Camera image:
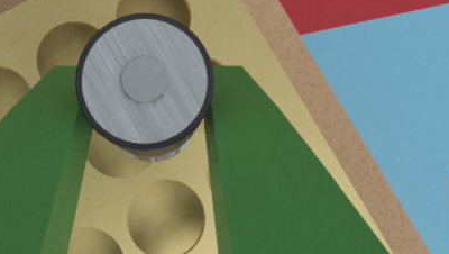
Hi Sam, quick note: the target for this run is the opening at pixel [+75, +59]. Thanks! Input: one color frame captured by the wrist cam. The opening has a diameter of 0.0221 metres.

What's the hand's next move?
Tilt the gripped cell's top 6° right, pivoting on its leading end. Shift the gripped cell 21 mm left and 19 mm up in the image. Then guide it straight in.
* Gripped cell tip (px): (153, 119)
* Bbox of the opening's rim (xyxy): [36, 21, 113, 97]
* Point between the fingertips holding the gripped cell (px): (148, 92)
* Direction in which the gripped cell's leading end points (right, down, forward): [0.00, 0.15, 0.99]
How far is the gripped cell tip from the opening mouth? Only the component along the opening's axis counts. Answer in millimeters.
Hard to tell when looking along the axis: about 8 to 28 mm. A side view would help.
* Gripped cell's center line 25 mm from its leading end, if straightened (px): (162, 111)
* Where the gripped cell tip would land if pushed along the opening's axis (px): (146, 126)
